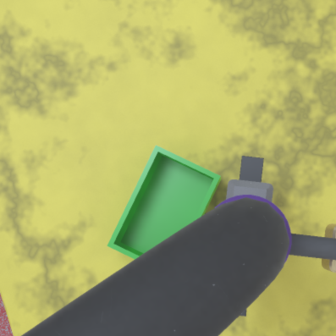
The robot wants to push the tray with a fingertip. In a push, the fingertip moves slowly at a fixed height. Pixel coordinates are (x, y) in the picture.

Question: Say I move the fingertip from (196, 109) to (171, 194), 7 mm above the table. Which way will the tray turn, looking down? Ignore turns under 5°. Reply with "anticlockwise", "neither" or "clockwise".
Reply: neither
